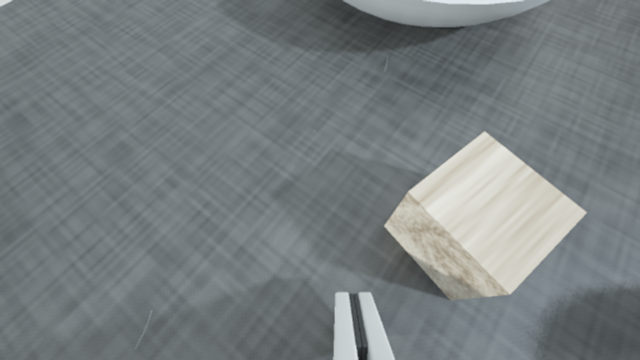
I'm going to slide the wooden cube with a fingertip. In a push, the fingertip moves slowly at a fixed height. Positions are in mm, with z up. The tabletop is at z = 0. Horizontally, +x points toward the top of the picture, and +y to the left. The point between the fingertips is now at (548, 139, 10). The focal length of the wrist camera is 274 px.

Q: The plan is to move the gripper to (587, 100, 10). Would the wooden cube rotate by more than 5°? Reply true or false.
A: true

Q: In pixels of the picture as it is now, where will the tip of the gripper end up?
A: (446, 209)

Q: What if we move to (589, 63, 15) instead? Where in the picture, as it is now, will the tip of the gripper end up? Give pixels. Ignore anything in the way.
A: (546, 198)

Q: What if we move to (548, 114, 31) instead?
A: (453, 321)

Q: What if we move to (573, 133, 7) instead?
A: (363, 247)

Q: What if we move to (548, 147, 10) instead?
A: (329, 319)

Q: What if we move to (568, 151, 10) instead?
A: (316, 257)

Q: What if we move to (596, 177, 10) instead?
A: (255, 189)
